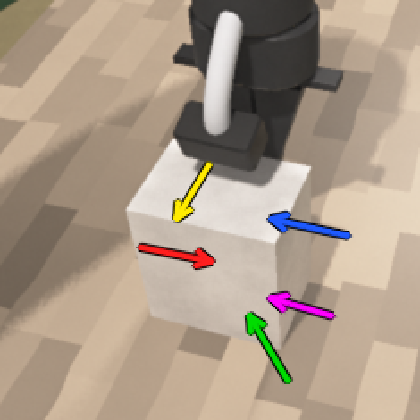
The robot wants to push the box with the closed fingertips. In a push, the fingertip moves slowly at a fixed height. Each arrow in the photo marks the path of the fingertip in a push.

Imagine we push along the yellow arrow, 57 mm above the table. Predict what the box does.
It slides, and turns counterclockwise by about 25° (seen from above).
